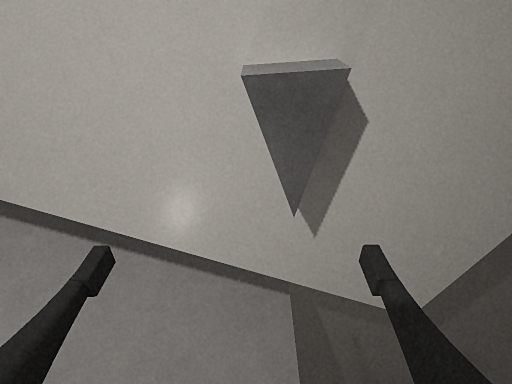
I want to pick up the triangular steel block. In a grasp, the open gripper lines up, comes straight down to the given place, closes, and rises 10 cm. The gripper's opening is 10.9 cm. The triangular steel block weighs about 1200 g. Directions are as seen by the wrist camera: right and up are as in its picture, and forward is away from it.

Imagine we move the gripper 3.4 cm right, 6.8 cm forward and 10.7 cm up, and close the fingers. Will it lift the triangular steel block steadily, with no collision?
No.

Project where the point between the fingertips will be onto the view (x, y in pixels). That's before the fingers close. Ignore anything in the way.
(293, 75)

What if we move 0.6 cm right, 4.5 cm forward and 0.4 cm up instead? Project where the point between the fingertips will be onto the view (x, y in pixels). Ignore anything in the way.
(250, 230)

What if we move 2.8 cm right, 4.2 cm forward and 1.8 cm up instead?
(289, 208)

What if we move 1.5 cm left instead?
(202, 253)

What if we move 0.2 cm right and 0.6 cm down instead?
(240, 267)

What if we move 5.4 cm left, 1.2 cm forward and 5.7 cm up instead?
(126, 130)

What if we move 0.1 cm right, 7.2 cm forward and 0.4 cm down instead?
(245, 236)

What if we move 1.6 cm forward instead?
(238, 246)

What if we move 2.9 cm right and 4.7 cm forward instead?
(289, 236)
